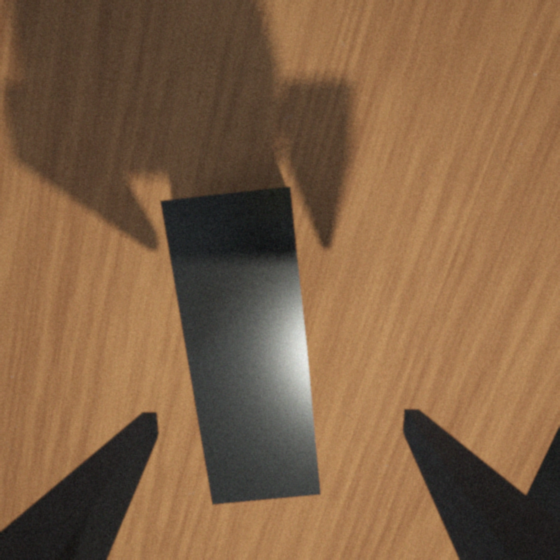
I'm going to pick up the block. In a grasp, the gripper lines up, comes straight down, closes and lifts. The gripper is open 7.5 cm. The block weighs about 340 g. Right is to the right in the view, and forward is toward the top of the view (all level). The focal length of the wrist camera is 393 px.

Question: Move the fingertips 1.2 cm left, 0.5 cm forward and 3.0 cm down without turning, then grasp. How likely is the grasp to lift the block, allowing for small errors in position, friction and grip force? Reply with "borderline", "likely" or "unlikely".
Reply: unlikely

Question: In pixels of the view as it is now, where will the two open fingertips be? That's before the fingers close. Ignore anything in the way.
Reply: [148, 364] and [348, 362]

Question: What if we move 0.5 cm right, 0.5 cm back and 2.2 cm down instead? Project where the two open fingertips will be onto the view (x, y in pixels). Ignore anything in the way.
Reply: [191, 401] and [398, 398]

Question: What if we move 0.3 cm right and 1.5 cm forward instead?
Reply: [165, 378] and [417, 375]

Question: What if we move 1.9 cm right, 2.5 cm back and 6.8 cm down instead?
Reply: [241, 387] and [394, 385]

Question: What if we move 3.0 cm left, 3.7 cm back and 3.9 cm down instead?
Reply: [119, 447] and [296, 444]

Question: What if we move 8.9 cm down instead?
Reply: [208, 325] and [350, 323]

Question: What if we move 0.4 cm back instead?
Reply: [158, 435] and [402, 432]
